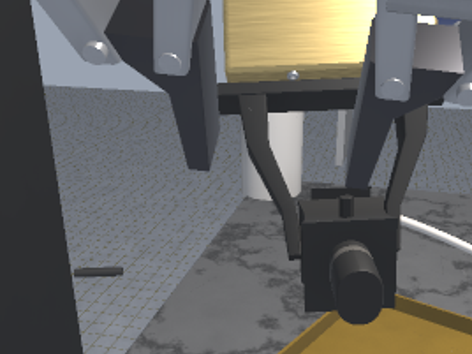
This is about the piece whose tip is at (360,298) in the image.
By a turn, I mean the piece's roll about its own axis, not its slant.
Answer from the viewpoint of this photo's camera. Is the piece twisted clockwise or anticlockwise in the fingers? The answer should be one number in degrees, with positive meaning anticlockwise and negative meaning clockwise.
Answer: 0
